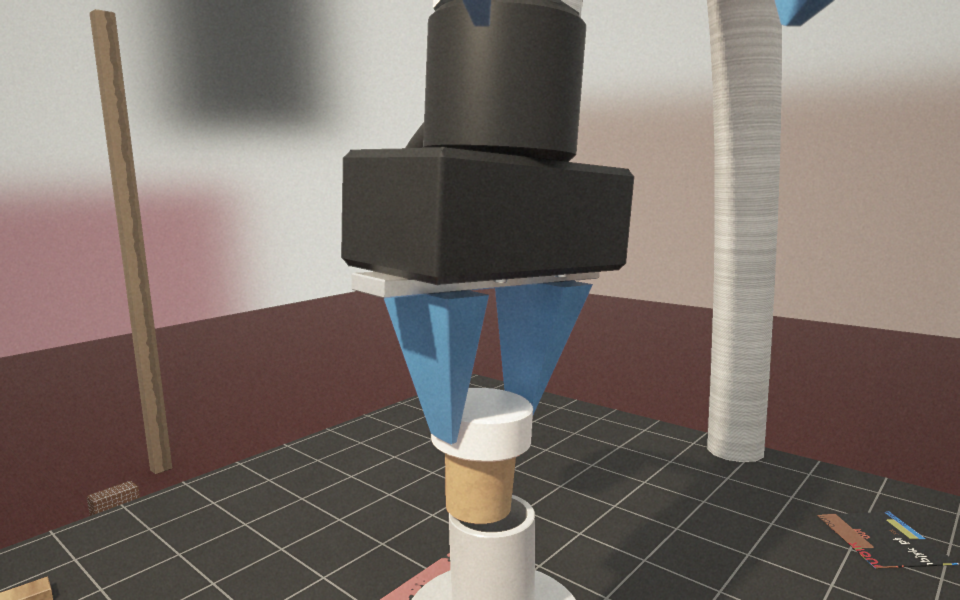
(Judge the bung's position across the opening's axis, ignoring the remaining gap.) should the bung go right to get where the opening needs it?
yes
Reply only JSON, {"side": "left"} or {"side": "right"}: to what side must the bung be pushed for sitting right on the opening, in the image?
{"side": "right"}
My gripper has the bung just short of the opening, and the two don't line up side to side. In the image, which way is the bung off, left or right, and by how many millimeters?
Left, 5.6 mm
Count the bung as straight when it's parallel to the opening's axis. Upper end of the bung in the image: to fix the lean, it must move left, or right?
left
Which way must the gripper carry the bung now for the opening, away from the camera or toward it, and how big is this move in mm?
Toward the camera, 1.7 mm.
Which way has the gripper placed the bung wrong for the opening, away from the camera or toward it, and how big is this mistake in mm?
Away from the camera, 1.7 mm.
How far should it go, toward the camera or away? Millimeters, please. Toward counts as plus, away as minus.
+1.7 mm
